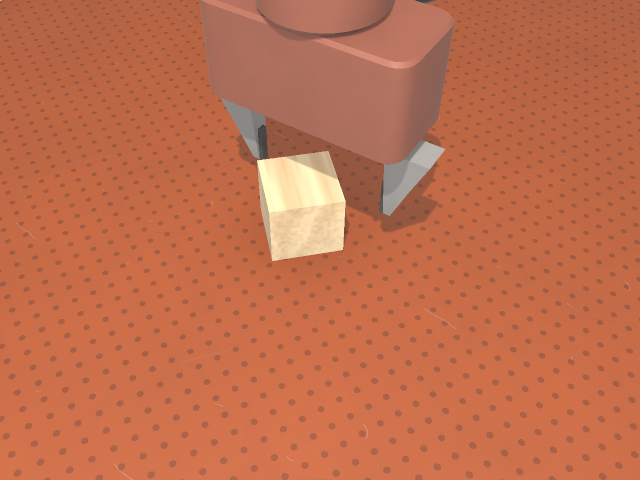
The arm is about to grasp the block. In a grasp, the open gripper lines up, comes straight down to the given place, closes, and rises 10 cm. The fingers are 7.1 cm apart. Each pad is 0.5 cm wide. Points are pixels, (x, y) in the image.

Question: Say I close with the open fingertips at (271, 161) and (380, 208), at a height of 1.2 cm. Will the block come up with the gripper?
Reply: No
